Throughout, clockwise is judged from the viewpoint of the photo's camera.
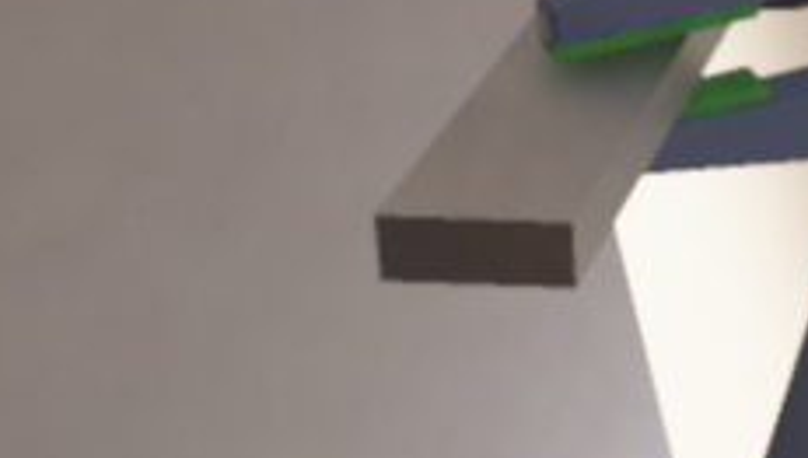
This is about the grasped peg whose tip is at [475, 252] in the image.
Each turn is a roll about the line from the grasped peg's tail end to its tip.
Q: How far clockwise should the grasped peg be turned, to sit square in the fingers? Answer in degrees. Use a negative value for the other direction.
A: -5
